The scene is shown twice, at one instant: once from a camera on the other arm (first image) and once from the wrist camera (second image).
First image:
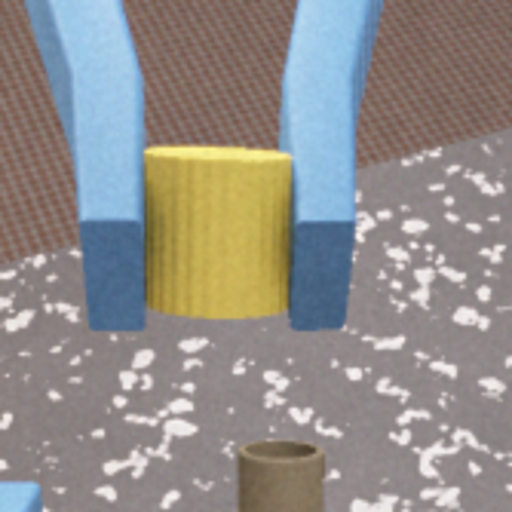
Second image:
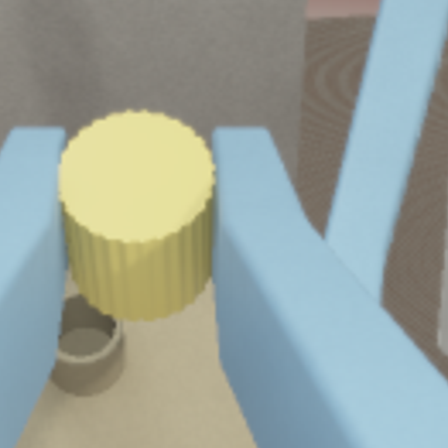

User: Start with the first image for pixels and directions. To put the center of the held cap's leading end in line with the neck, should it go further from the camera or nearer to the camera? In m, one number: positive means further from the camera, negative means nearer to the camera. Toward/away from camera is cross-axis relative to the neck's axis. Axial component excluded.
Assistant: 0.0004
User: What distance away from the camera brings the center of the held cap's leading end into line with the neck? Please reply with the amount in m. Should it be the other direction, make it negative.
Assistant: 0.0004
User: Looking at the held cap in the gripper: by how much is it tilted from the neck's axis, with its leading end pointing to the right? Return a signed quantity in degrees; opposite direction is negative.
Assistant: -1
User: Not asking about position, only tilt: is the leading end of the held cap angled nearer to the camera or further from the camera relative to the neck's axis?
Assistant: Further
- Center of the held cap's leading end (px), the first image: [215, 304]
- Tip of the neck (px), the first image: [281, 449]
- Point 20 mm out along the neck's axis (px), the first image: [283, 276]
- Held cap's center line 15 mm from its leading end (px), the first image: [218, 168]
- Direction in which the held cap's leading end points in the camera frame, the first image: [-0.05, 0.95, 0.30]
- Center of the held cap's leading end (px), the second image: [141, 258]
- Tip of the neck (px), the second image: [81, 325]
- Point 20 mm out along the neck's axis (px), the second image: [72, 245]
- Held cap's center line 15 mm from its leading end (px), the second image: [136, 183]
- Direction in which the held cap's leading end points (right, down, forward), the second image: [0.03, 0.58, 0.81]
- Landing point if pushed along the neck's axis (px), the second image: [144, 324]
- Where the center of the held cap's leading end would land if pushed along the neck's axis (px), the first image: [215, 450]
